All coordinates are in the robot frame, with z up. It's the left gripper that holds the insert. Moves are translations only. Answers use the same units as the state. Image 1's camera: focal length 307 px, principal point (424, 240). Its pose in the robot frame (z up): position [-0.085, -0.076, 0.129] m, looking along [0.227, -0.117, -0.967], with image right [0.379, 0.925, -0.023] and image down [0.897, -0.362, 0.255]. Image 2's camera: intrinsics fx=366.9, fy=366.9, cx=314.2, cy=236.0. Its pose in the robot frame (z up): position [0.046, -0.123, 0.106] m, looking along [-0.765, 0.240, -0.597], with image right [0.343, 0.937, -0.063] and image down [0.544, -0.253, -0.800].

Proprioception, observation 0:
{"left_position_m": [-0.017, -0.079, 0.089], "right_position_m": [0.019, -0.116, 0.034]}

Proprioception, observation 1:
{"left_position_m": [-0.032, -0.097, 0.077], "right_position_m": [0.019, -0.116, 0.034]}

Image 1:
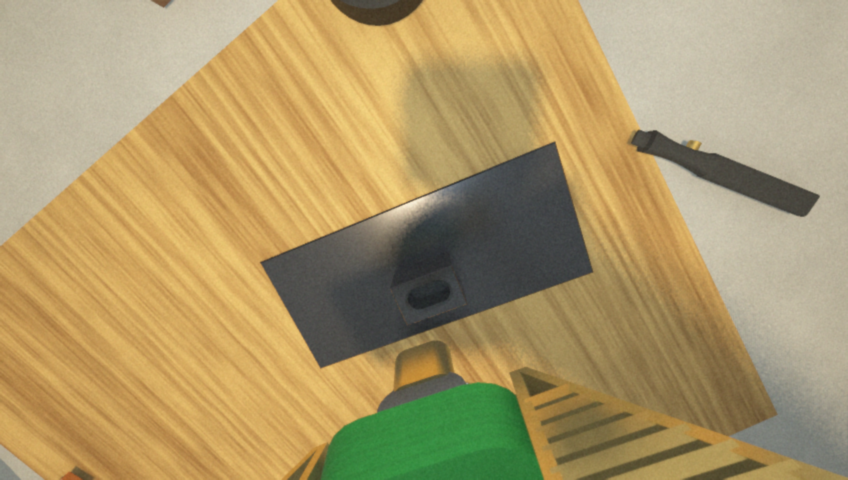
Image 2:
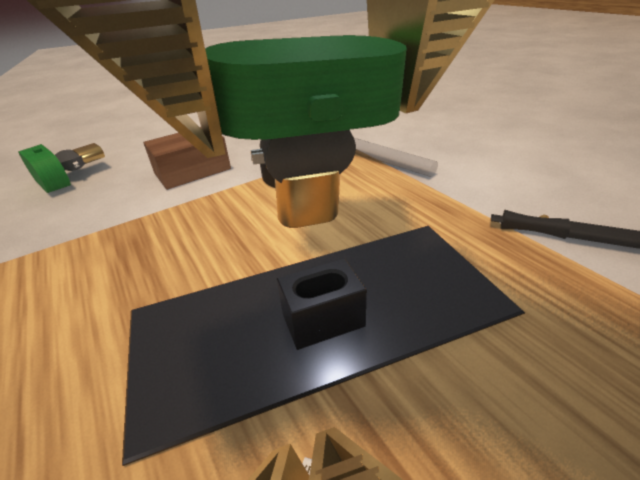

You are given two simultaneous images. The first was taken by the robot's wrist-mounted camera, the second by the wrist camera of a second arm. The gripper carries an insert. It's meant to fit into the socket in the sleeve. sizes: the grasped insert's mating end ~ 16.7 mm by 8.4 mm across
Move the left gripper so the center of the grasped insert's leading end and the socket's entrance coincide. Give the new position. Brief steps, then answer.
Now at [-0.032, -0.097, 0.077]
Move by [-0.004, 0.003, -0.030]
x: -0.032 - 0.004 = -0.036
y: -0.097 + 0.003 = -0.094
z: 0.077 - 0.030 = 0.047
Answer: [-0.036, -0.094, 0.047]
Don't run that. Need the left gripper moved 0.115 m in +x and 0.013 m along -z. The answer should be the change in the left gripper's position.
[0.115, 0.000, -0.013]
